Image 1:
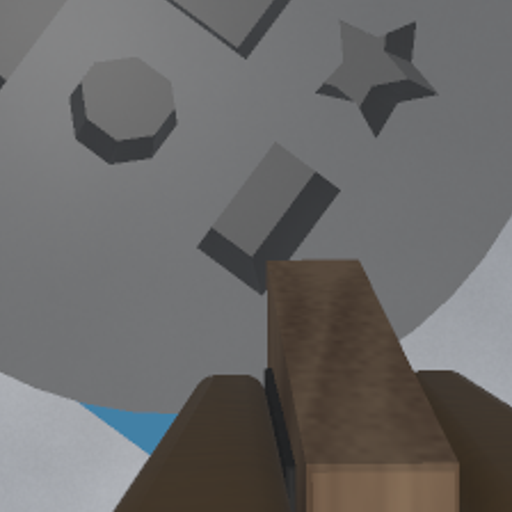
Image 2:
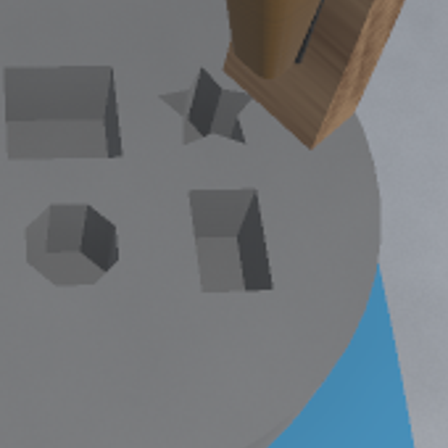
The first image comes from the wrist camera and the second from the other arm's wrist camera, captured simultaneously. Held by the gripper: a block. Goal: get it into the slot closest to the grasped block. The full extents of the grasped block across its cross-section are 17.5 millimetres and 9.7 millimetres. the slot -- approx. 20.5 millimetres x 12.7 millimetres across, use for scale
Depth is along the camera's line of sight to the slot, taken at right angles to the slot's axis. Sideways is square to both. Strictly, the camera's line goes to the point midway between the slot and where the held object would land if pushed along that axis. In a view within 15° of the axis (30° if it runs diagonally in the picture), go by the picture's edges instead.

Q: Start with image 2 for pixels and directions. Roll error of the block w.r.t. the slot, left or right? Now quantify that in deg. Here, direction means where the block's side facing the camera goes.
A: right, 37.6°
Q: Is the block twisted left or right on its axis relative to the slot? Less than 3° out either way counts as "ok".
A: right
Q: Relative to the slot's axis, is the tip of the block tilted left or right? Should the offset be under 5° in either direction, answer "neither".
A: neither
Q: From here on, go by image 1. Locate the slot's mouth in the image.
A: [268, 218]
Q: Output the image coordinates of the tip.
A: [313, 340]
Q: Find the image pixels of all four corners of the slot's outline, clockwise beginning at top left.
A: [275, 141], [340, 190], [262, 296], [196, 247]
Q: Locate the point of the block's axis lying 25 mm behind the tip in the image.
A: [351, 480]
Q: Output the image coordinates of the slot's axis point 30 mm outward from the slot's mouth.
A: [295, 290]
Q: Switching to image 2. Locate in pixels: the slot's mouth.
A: [230, 239]
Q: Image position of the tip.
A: [287, 93]
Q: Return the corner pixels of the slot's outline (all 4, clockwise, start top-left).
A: [188, 190], [256, 188], [273, 289], [202, 292]
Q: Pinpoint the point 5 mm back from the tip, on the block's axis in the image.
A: [295, 73]
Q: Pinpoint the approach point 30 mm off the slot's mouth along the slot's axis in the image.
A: [266, 145]
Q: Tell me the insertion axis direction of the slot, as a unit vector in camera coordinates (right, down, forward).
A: [0.01, 0.53, 0.85]
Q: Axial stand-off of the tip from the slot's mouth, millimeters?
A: 44 mm
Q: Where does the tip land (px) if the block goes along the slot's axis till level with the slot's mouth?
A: [230, 239]
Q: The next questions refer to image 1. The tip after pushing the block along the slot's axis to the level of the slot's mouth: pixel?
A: [268, 220]
